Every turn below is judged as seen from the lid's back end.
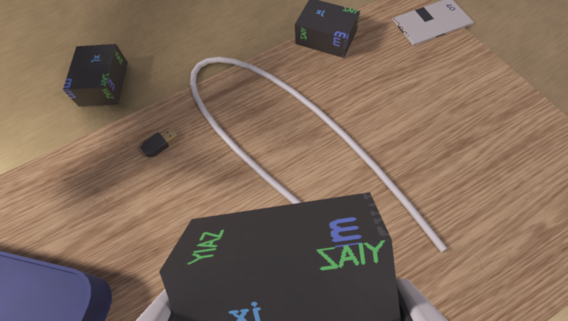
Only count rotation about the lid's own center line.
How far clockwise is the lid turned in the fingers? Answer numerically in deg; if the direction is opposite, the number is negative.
-9
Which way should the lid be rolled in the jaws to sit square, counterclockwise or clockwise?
clockwise
